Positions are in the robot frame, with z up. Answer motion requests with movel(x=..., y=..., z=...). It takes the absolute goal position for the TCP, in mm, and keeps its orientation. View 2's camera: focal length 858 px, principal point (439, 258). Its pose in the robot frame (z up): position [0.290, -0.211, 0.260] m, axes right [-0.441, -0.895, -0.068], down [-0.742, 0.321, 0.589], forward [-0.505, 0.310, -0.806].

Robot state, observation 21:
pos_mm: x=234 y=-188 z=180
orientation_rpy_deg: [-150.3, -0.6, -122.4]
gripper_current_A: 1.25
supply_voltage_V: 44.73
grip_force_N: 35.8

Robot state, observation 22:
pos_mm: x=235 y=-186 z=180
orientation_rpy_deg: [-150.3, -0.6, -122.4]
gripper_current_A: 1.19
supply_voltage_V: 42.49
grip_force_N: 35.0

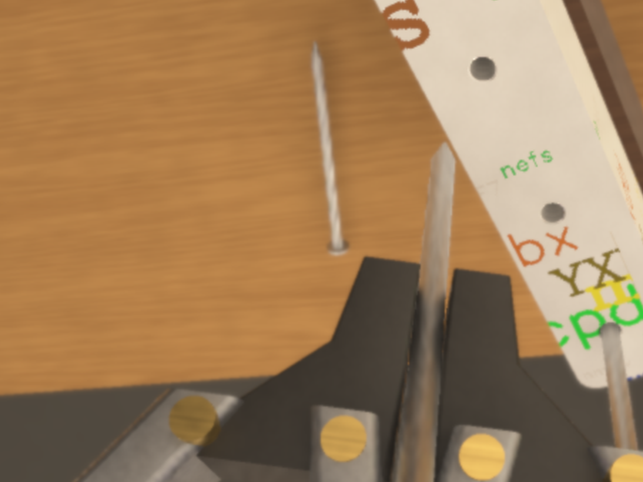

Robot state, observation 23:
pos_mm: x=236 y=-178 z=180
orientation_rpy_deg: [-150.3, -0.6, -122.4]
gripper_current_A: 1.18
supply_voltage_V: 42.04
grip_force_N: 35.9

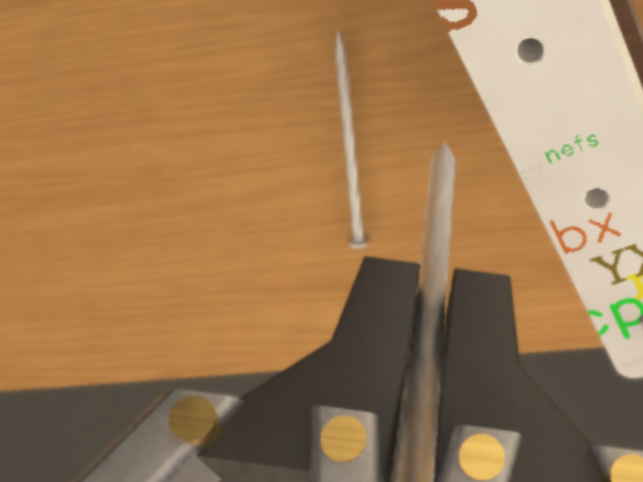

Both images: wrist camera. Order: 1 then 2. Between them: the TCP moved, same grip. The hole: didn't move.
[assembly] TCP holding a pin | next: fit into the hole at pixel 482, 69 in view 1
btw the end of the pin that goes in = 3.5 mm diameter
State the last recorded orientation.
[-150.3, -0.6, -122.4]
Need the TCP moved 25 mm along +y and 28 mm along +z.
movel(x=236, y=-153, z=208)
